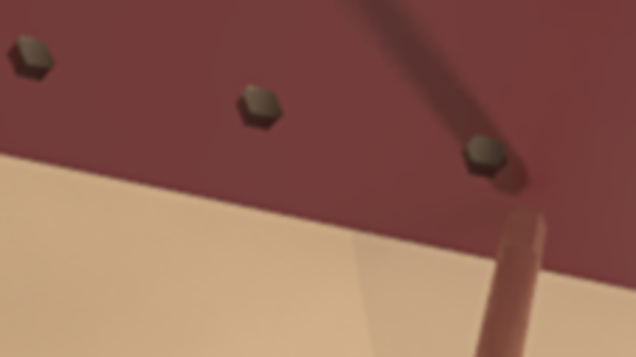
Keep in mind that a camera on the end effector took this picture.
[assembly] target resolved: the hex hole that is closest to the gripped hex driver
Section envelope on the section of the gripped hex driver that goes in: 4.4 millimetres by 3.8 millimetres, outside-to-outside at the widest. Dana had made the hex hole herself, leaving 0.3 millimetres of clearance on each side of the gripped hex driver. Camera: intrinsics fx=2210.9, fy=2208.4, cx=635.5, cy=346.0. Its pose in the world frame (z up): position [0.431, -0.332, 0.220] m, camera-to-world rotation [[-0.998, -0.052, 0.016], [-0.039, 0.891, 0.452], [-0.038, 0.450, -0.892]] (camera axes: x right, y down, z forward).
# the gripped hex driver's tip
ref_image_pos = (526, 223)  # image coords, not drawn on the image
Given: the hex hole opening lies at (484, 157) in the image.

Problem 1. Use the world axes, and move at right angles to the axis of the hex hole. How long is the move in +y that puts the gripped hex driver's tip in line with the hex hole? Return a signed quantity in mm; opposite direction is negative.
-4.9
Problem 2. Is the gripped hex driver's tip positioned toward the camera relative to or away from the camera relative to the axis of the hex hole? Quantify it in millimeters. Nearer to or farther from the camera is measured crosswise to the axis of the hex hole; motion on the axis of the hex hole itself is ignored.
3.8 mm away
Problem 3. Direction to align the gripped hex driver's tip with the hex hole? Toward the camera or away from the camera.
toward
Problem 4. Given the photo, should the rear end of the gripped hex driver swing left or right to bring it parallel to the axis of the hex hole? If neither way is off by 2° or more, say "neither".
neither
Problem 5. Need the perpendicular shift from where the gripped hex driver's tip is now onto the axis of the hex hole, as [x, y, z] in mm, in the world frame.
[4.9, -4.9, 0.0]
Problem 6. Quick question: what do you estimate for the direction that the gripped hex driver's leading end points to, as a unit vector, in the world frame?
[0.00, 0.00, -1.00]
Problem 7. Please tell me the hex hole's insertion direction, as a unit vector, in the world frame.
[0.00, 0.00, -1.00]
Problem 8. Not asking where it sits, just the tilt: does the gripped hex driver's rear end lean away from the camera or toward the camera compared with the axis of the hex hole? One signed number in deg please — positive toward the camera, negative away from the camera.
0.0
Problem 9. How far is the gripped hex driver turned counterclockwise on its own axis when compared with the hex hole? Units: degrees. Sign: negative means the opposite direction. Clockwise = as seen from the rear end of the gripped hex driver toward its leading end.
-1.4
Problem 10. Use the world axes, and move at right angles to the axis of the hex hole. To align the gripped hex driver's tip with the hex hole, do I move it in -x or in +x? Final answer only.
+x
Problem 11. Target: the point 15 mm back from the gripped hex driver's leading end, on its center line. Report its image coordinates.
(513, 285)
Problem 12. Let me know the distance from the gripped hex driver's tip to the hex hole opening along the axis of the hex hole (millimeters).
5.5
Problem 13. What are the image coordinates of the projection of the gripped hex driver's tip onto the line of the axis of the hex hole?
(479, 177)
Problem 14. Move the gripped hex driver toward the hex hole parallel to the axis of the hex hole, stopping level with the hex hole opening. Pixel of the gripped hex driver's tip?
(530, 202)
